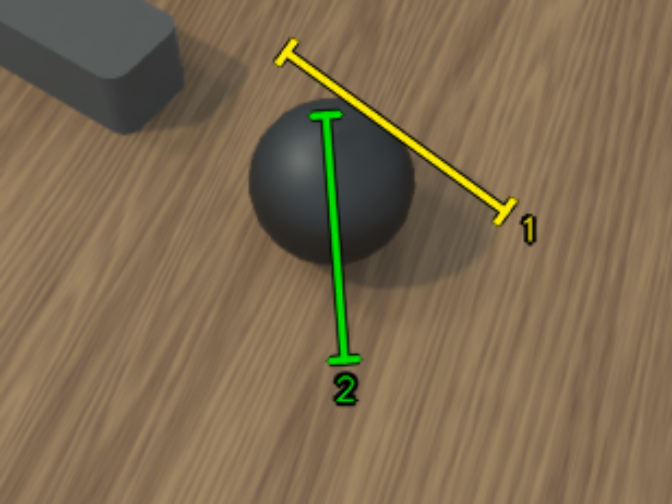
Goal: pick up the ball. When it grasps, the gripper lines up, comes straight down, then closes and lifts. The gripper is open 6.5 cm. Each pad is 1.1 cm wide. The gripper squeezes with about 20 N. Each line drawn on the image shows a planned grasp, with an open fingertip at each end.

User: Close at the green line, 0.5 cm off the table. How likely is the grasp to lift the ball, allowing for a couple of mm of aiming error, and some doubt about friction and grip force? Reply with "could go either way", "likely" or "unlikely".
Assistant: likely
